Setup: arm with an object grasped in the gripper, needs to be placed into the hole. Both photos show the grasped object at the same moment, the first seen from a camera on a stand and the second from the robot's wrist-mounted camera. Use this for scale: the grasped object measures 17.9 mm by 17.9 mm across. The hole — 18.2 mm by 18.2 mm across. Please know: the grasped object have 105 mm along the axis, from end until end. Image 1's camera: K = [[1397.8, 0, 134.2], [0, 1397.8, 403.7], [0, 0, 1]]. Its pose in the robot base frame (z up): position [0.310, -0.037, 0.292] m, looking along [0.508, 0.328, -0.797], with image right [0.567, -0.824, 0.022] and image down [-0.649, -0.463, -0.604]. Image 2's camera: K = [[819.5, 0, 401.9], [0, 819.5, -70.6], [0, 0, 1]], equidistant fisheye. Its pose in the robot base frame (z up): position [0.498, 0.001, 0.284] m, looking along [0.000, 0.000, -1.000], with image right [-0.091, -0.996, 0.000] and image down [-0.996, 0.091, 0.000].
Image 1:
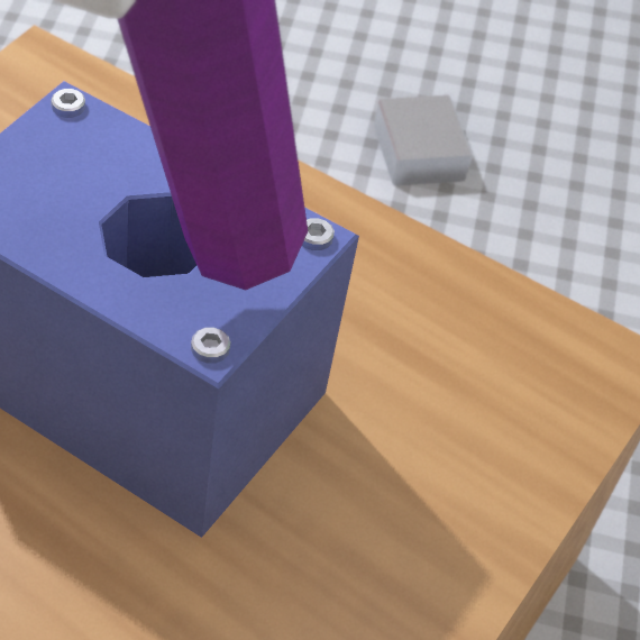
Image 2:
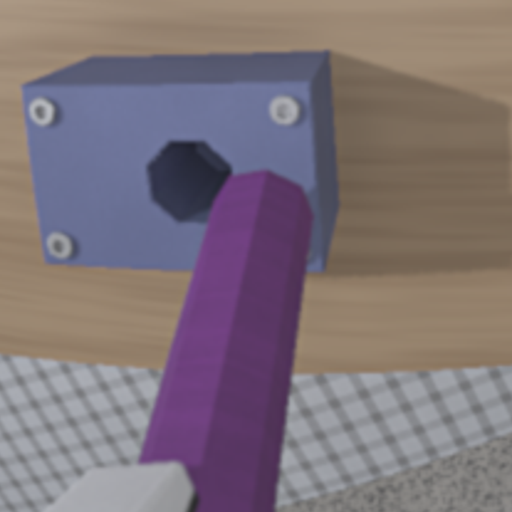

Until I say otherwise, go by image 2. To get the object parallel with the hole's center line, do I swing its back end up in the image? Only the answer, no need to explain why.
Yes
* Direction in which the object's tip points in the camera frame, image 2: [0.00, -0.32, 0.95]
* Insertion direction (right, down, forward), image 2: [0.00, 0.00, 1.00]
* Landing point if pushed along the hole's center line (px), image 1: [240, 286]
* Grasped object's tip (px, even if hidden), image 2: [264, 206]
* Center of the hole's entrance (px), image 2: [190, 183]
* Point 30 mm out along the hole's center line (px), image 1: [164, 94]
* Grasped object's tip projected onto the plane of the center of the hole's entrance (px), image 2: [273, 188]
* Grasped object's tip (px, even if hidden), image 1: [246, 236]
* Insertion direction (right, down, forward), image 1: [-0.02, 0.60, 0.80]
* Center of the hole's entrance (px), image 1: [157, 233]
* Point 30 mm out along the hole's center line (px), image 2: [149, 233]
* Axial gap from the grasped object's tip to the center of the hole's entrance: 11.6 mm
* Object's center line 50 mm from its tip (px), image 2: [220, 409]
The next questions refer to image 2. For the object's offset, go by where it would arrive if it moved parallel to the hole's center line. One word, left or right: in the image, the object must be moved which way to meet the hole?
left
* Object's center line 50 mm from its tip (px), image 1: [202, 42]
